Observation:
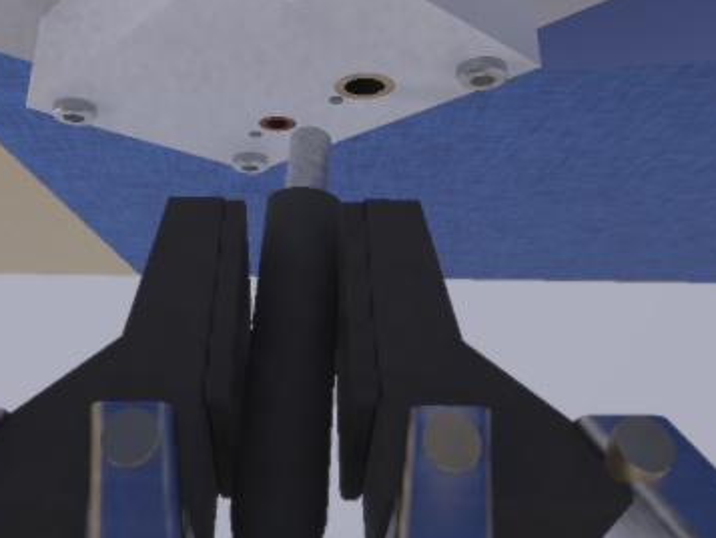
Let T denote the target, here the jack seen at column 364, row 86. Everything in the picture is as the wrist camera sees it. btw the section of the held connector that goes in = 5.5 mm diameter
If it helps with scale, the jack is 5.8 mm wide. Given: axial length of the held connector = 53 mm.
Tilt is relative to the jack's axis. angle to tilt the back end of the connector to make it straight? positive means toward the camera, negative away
-13°
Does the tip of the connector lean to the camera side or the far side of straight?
It leans to the far side, by 13°.
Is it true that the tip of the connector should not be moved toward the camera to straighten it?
No
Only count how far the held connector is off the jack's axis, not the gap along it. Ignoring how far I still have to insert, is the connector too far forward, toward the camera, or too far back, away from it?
It's too far forward.
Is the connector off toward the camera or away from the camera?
toward the camera
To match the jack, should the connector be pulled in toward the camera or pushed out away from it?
Pushed out
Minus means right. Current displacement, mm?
7.4 mm
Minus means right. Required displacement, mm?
-7.4 mm
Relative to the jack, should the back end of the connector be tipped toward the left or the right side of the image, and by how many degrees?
Toward the right side, 3 degrees
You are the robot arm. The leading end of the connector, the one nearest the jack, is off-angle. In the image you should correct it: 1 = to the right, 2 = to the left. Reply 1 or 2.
2
